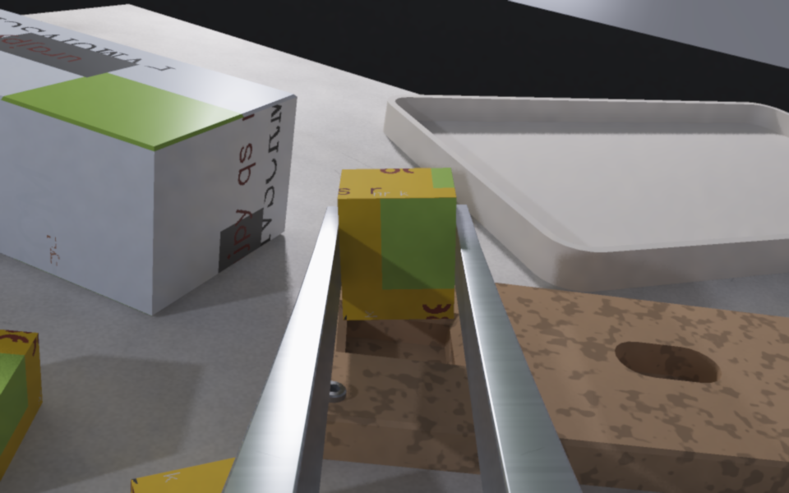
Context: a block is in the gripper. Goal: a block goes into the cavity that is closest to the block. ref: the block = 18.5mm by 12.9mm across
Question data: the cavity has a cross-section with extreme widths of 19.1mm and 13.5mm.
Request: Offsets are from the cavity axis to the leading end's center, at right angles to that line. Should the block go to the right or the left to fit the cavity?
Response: It should go to the right.
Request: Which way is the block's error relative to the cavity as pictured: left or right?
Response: Left
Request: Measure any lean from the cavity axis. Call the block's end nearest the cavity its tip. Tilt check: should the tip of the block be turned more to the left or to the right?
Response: left
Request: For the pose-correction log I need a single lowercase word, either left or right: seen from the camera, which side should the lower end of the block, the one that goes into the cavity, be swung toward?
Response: left
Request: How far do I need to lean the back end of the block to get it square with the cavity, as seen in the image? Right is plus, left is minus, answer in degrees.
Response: 9°
